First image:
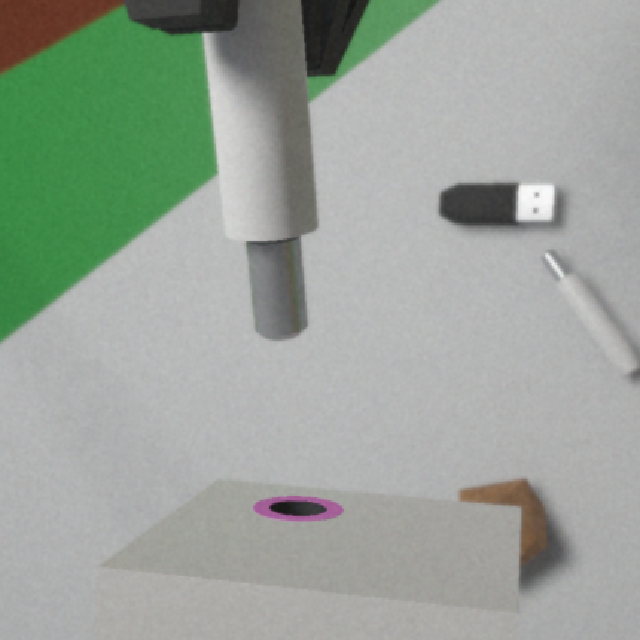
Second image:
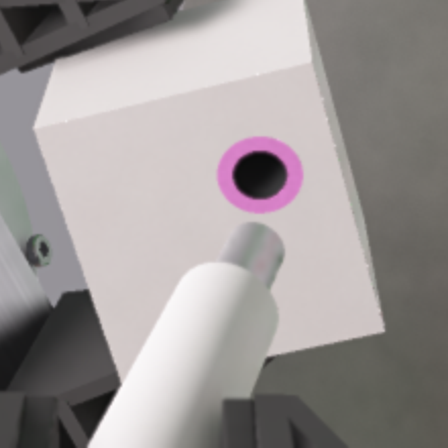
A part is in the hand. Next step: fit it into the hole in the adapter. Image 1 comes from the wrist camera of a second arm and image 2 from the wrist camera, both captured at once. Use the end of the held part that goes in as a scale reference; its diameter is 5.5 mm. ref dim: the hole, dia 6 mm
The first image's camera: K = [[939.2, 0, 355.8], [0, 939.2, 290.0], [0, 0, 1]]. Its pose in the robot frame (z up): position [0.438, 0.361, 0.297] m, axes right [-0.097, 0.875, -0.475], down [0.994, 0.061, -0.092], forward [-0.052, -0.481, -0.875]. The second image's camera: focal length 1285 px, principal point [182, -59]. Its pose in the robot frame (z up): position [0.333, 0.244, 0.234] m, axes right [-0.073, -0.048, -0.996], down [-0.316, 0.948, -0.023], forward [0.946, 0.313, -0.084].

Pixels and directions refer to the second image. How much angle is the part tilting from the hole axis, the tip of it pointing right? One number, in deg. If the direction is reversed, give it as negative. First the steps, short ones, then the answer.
Tip at [258, 243]
20 mm back along its center line: [195, 372]
If it were straight, that would be at [263, 378]
The difference has a component of 67.1 px left
At about 12.56 px/mm, that's 67.1 / 12.56 = 5.3 mm
Its tail end leans asin(5.3 / 20) = 15° that way, so its tip points right
So: 15
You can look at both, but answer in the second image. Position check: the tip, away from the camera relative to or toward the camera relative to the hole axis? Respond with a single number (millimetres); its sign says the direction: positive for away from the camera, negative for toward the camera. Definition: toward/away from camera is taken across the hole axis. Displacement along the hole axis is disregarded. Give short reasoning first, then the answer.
The second image: tip at [258, 243], hole at [259, 175]
The first image: tip at [282, 334], hole at [298, 508]
Let g be the gap along the axis, d the offset away from the second image's camera, and s the offset to the right in the second image
s ≈ -0.4 mm
In the second image it looks 6.3 mm out along the axis: 0.48 g + 0.88 d = 6.3
In the first image it looks 17.3 mm out along the axis: 0.96 g - 0.12 d + 0.24 s = 17.3
Solving: g = 17.8 mm, d = -2.6 mm
So: -2.6
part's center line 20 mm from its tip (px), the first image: [263, 138]
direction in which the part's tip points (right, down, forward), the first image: [0.07, 0.96, 0.29]
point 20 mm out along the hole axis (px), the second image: [264, 279]
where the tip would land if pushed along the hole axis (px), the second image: [255, 154]
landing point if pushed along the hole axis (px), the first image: [275, 505]
